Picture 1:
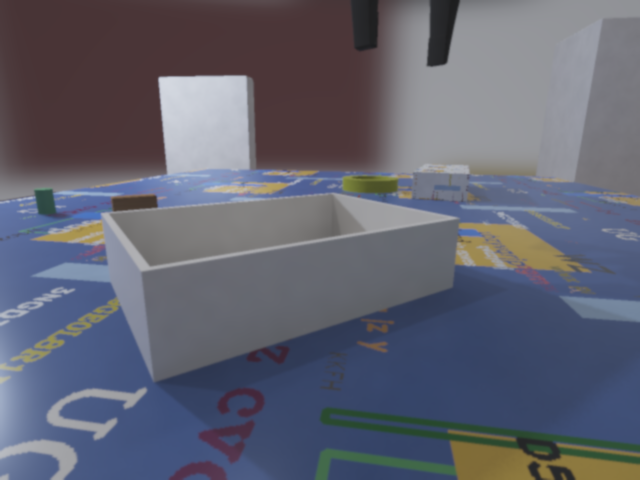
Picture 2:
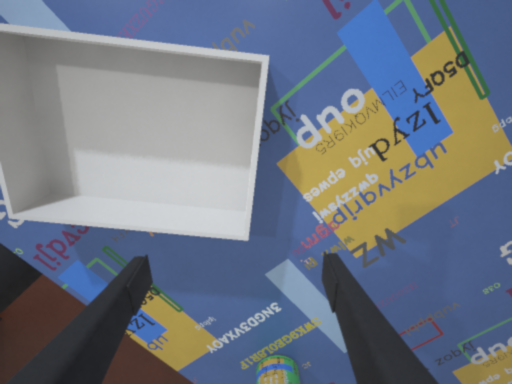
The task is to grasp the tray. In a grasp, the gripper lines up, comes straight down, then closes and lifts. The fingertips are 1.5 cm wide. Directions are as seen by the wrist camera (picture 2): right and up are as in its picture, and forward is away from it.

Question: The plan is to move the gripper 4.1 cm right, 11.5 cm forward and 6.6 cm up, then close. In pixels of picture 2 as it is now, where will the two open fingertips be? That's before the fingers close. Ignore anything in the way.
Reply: [249, 152] and [339, 151]

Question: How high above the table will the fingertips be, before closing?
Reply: 2.2 cm

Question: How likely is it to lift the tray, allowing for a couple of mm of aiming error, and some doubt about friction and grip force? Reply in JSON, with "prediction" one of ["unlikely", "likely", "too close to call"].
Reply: {"prediction": "too close to call"}

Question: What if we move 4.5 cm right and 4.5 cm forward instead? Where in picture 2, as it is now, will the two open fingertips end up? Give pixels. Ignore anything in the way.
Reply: [254, 248] and [380, 246]

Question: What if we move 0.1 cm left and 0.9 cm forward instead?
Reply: [155, 263] and [315, 261]
